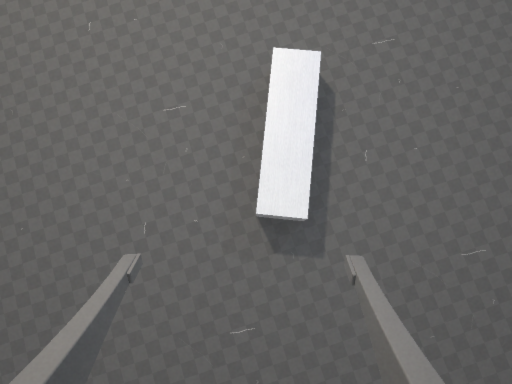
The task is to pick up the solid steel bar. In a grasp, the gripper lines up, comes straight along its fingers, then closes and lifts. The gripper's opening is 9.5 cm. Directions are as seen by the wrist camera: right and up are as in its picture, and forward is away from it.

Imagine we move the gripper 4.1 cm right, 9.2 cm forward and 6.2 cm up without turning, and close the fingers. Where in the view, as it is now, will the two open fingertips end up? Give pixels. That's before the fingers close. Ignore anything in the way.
(238, 150) and (366, 150)

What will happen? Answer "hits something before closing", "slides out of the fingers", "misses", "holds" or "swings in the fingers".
holds
